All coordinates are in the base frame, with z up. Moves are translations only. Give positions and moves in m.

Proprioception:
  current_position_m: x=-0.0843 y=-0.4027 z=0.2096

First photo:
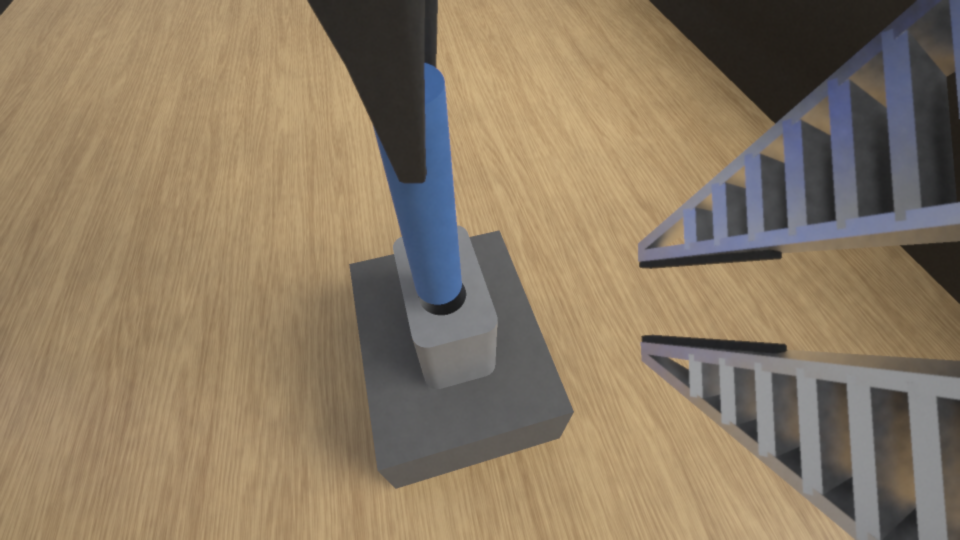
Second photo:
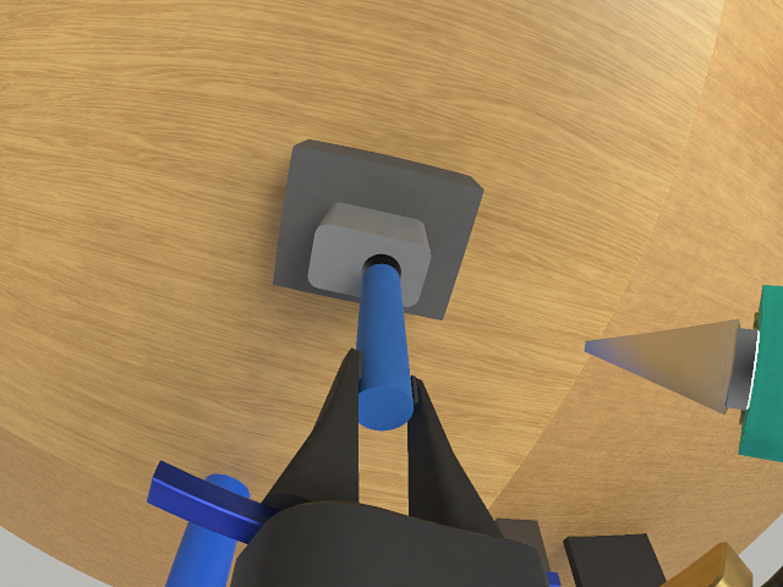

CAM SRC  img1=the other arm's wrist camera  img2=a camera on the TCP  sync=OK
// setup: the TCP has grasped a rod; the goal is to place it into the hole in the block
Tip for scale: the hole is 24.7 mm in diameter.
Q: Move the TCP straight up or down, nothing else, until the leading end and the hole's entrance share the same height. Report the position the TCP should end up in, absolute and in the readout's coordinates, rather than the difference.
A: x=-0.0843 y=-0.4027 z=0.1988
